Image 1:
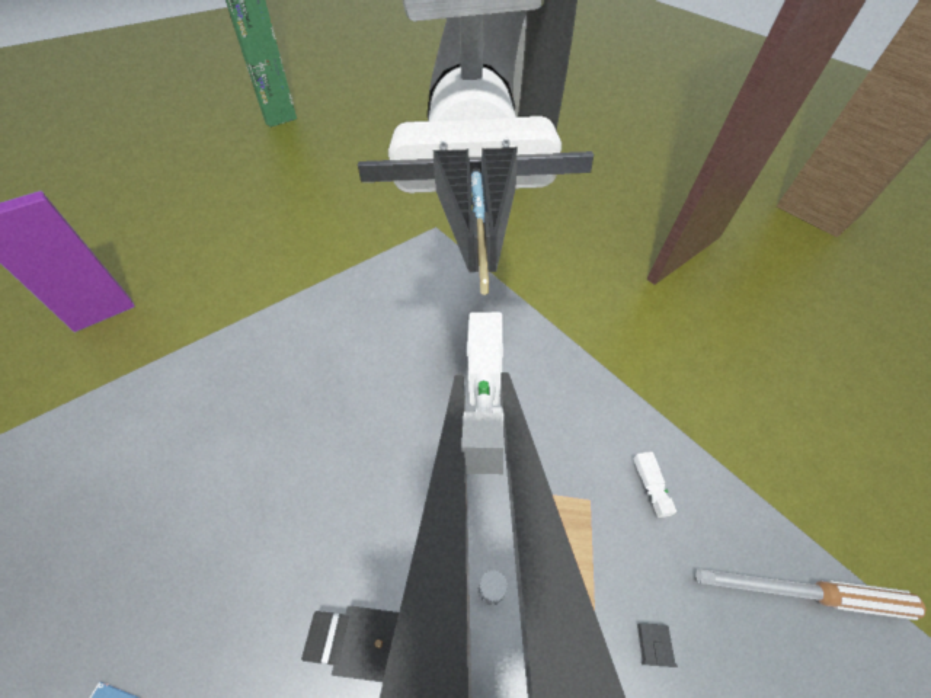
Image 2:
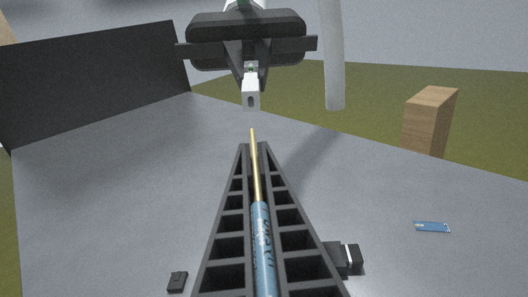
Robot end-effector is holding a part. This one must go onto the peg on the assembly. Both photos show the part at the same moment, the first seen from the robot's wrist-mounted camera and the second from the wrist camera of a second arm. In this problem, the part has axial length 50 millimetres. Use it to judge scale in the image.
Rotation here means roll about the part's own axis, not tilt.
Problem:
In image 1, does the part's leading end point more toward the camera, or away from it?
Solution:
away

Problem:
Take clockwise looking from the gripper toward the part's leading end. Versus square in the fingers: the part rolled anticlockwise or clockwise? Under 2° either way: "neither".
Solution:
neither
